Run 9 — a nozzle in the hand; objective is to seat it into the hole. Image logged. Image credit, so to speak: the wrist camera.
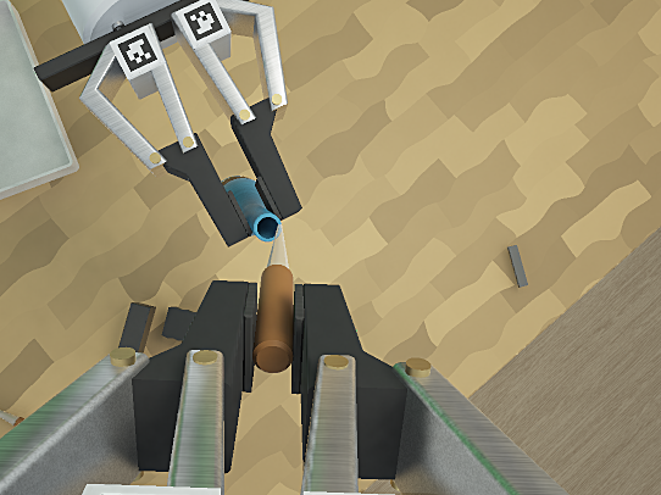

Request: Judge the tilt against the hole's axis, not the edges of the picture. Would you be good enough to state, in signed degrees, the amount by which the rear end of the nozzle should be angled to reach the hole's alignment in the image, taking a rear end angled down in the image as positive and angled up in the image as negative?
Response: -14°
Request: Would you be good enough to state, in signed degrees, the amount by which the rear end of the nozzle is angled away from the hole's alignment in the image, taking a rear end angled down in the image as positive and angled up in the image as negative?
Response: +14°
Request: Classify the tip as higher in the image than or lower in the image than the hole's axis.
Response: Higher
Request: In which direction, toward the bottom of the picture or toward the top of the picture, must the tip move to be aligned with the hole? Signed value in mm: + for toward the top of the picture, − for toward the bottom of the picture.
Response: -4
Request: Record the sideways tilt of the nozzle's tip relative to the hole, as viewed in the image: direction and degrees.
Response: Right, 12°
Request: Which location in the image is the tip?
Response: (279, 226)
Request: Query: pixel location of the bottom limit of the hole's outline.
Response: (268, 238)
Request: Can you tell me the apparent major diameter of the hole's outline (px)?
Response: 22 px
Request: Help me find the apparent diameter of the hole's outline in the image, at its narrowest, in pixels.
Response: 21 px
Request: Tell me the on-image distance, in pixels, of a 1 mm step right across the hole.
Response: 2.4
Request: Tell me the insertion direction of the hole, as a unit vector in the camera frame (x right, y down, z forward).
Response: [-0.19, -0.22, 0.96]
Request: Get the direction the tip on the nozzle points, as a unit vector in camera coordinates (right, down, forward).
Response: [0.01, -0.46, 0.89]
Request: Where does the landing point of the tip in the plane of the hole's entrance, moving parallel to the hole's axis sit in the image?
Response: (268, 217)
